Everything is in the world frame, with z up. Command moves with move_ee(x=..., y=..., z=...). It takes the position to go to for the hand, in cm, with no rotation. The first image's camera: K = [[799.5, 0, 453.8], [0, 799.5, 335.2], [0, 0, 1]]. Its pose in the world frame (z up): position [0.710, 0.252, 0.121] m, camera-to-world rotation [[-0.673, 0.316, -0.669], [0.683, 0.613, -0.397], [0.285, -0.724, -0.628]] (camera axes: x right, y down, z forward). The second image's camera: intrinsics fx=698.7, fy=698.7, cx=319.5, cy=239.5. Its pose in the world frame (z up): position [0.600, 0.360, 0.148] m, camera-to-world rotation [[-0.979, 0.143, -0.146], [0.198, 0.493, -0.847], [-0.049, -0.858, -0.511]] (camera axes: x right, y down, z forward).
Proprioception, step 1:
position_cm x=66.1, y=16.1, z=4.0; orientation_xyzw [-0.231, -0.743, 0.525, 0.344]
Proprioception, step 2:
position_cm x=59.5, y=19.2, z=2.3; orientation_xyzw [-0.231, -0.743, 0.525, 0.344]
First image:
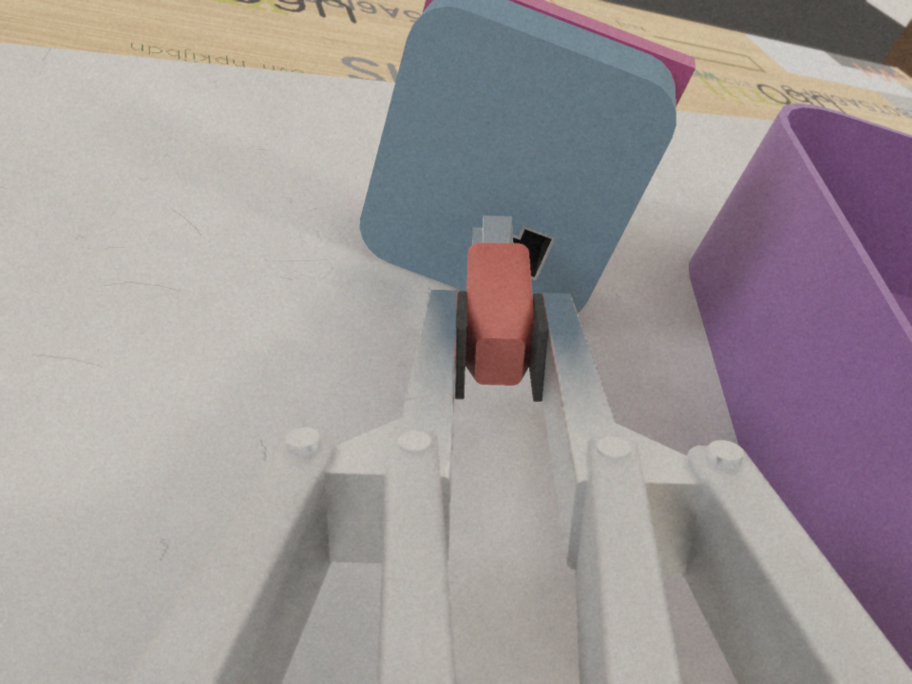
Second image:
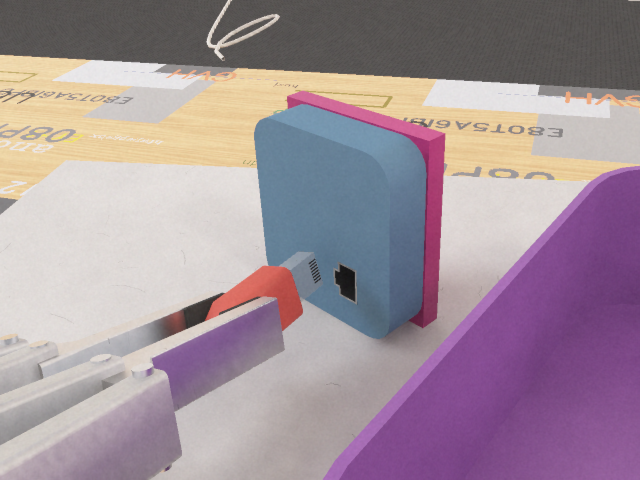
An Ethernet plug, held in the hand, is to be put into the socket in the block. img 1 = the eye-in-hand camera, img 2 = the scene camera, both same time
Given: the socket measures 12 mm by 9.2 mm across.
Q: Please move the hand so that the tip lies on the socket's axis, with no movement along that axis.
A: move_ee(x=59.0, y=20.0, z=1.7)
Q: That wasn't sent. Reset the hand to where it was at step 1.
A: move_ee(x=66.1, y=16.1, z=4.0)
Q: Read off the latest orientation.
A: [-0.231, -0.743, 0.525, 0.344]
